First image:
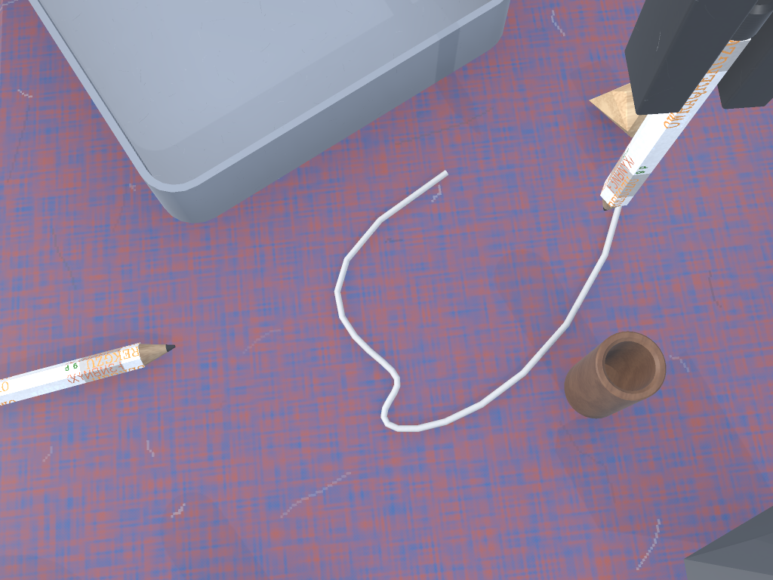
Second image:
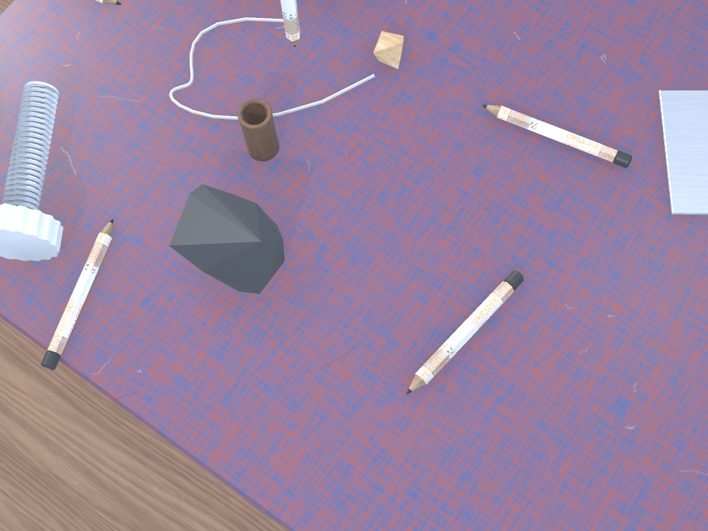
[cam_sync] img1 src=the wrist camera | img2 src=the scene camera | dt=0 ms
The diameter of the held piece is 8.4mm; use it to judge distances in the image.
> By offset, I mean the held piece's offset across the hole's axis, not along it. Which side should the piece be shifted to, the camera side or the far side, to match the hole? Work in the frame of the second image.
The camera side, 29.9 mm.
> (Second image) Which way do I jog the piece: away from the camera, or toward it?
toward
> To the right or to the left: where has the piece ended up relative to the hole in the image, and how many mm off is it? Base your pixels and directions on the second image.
To the right, 28.9 mm
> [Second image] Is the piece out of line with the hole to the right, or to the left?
right
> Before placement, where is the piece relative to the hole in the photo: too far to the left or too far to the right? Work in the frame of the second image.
It's too far to the right.
